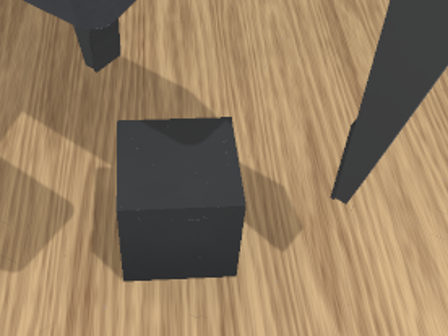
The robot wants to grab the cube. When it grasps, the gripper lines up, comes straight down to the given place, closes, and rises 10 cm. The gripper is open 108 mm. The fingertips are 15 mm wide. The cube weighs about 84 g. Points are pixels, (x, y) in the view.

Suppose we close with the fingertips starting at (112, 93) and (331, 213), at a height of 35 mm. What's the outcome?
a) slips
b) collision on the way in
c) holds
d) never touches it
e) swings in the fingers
a
